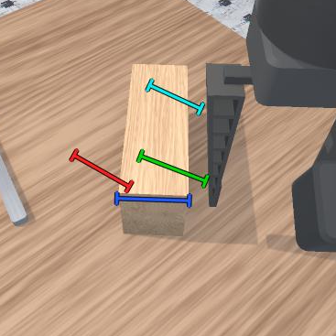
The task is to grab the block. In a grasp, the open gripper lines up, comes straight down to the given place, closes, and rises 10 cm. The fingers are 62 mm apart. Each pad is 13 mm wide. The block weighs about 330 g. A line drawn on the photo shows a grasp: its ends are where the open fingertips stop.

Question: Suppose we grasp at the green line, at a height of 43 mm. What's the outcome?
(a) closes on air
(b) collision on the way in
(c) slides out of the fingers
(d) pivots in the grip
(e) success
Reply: b
